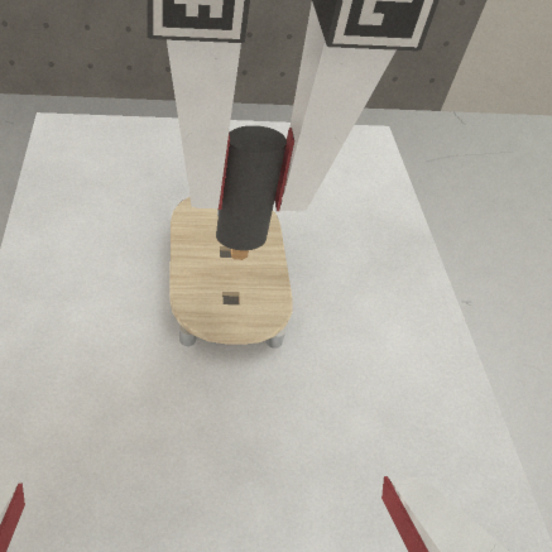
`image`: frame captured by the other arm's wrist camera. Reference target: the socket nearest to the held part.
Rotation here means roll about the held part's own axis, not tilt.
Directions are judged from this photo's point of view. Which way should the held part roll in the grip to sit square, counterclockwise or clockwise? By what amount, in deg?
0°
